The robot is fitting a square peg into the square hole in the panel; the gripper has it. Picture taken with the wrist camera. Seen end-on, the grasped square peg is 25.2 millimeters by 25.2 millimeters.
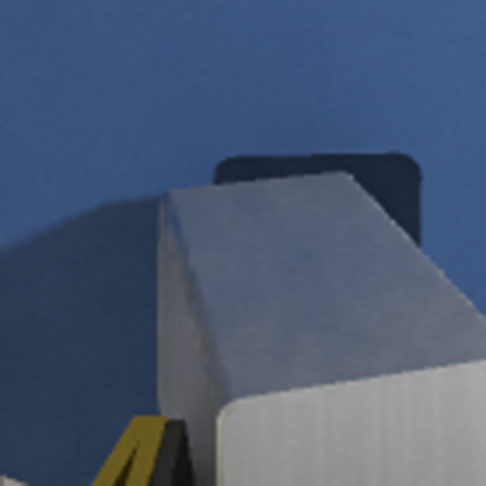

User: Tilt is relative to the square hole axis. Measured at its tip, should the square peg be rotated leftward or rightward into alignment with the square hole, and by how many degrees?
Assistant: Rightward, 11°

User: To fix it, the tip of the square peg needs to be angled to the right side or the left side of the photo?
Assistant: It needs to be angled to the right side.

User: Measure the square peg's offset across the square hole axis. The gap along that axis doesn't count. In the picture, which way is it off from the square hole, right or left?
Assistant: left

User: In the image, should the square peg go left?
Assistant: No

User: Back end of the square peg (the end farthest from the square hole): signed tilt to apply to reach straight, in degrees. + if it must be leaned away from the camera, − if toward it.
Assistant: 10°
